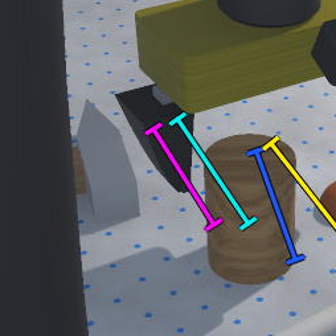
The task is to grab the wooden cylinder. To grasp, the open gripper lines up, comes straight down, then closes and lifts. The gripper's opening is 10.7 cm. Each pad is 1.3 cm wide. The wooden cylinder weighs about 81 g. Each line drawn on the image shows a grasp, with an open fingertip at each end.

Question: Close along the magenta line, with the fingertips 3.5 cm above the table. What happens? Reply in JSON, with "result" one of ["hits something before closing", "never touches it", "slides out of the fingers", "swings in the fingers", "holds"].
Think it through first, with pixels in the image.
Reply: Open fingertips: (153, 129) and (213, 224)
Way in: a finger hits the wooden cylinder at (212, 176).
Answer: {"result": "hits something before closing"}
